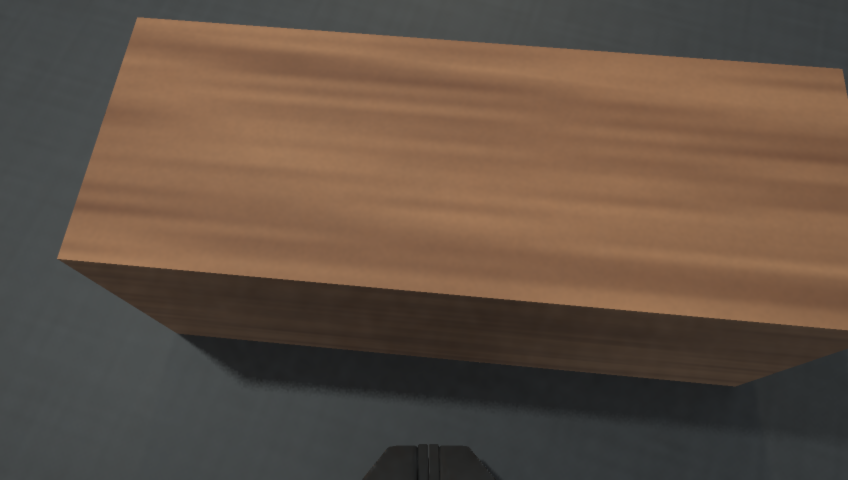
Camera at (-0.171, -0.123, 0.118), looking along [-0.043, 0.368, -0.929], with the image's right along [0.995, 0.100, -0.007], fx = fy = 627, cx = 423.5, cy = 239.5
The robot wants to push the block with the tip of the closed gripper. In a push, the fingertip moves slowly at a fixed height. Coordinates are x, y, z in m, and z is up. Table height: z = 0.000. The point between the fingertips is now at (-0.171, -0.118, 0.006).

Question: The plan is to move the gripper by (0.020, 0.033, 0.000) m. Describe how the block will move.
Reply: It slides, and turns counterclockwise by about 20° (seen from above).

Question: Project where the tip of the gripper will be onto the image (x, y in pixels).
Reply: (552, 282)

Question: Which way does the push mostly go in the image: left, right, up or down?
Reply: up

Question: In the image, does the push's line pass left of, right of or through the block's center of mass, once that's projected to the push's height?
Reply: Right of it
